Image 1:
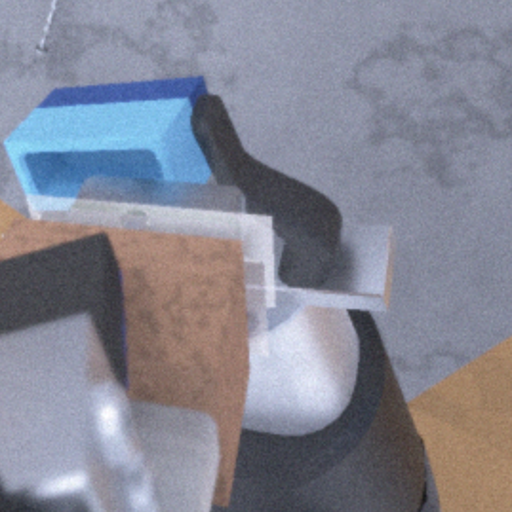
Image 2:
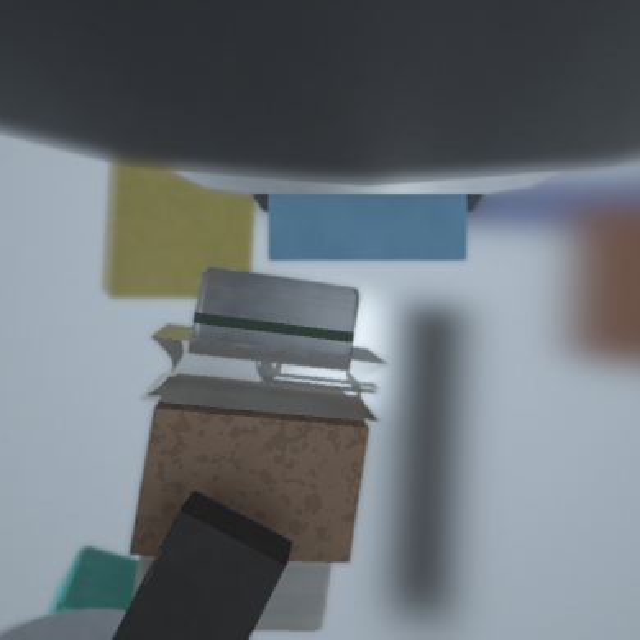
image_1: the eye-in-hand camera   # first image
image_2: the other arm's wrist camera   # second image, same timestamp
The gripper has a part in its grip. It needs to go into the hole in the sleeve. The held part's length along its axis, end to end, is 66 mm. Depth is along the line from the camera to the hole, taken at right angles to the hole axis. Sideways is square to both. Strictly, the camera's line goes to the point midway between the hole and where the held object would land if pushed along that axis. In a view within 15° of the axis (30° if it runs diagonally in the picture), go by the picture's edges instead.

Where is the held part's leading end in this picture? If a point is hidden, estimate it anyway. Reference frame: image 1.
(164, 202)
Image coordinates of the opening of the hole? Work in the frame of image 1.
(91, 177)
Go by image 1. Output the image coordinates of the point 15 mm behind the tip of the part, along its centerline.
(146, 255)
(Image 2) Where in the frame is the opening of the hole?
(367, 260)
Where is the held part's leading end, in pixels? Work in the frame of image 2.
(283, 277)
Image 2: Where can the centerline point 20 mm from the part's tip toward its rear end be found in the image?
(267, 376)
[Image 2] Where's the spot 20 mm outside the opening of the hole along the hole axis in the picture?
(367, 356)
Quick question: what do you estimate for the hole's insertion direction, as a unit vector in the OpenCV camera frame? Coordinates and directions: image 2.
[0.00, -1.00, 0.02]
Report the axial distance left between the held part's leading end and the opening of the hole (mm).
3.4
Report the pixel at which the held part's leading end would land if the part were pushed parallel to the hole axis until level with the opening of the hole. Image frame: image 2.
(283, 260)
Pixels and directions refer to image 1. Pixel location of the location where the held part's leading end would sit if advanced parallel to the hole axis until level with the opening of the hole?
(171, 191)
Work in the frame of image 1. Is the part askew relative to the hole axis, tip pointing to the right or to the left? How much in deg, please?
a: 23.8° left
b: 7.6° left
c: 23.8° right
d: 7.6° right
b
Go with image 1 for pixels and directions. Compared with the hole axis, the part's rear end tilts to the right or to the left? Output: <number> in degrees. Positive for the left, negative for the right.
-7.6
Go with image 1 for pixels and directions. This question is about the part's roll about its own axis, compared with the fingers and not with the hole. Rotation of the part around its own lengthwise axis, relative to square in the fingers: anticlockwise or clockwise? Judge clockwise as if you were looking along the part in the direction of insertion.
clockwise
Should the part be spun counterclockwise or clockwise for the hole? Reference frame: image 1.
Counterclockwise
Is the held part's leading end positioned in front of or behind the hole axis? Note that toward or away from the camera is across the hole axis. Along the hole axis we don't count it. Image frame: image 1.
in front
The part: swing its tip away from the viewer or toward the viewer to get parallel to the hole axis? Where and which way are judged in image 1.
toward
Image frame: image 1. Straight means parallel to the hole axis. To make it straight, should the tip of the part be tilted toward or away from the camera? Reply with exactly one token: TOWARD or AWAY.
TOWARD
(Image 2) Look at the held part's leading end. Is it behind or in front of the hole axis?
in front
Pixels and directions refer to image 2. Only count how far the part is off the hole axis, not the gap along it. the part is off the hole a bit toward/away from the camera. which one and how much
toward, 2.3 mm
